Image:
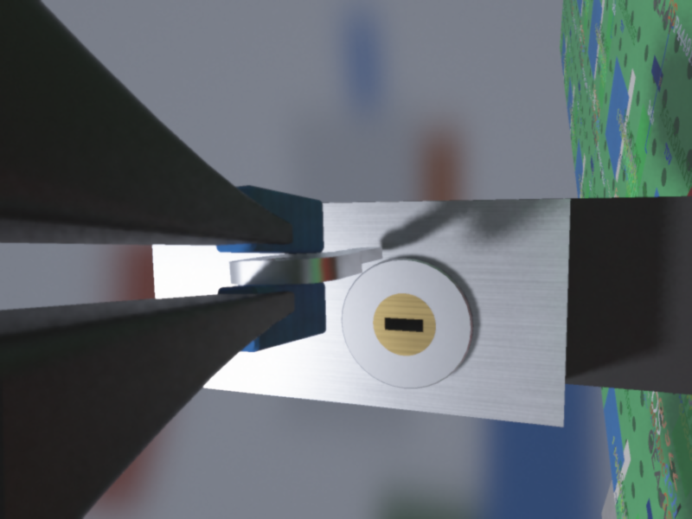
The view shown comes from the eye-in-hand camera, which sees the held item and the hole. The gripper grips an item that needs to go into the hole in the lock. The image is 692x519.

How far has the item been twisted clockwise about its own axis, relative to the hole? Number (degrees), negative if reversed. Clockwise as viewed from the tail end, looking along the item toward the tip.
-3
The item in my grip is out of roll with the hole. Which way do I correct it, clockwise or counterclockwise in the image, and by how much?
Clockwise, by 3°.
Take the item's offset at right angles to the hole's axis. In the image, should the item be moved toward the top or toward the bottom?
Bottom
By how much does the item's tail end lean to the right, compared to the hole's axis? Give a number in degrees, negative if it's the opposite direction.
-5
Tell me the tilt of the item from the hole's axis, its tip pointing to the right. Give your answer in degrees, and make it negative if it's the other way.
5
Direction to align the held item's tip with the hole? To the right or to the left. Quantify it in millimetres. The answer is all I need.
8 mm right
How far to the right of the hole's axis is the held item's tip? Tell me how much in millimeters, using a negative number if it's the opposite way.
-8
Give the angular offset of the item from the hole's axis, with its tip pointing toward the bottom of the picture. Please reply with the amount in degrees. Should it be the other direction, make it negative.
1
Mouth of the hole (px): (403, 324)
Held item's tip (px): (368, 252)
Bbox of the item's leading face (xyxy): [363, 246, 374, 258]
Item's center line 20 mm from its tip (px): (331, 260)
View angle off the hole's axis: 18°
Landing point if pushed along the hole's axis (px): (370, 252)
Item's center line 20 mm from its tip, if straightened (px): (340, 262)
